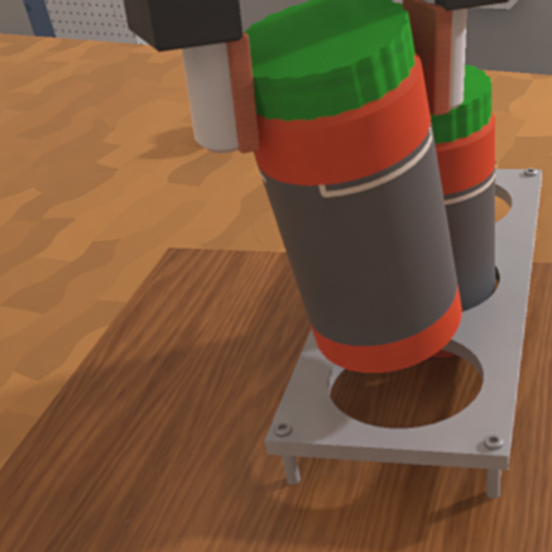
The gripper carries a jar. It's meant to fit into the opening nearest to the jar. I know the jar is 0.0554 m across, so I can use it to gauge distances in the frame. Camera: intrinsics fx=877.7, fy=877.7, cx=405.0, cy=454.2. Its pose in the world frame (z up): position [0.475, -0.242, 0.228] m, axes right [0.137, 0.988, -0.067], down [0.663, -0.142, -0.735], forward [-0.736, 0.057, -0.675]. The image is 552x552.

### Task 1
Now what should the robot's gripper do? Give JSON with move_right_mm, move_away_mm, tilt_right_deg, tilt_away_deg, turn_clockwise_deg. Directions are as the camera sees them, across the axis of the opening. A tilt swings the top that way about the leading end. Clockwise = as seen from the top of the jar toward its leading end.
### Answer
{"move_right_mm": 4.5, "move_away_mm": -8.2, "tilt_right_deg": 7, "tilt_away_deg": 5, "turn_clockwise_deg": 0}
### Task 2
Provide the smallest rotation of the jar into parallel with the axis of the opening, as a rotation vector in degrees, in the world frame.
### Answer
[-7, -4, 0]
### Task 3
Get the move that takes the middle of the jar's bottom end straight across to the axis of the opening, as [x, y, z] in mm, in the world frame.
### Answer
[8.5, 3.8, 0.0]
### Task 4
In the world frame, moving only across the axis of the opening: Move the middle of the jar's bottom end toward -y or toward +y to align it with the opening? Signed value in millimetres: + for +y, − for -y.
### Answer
3.8
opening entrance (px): (405, 377)
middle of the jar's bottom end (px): (388, 325)
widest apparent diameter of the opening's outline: 156 px
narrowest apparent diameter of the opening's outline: 95 px
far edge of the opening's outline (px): (400, 332)
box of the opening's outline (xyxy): [327, 332, 483, 428]
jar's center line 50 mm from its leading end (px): (360, 209)
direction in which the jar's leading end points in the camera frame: [0.18, 0.66, 0.73]
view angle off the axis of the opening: 53°
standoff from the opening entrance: 18.7 mm
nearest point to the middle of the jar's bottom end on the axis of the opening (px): (401, 336)
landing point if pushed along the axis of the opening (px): (392, 365)
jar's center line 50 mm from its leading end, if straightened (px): (376, 200)
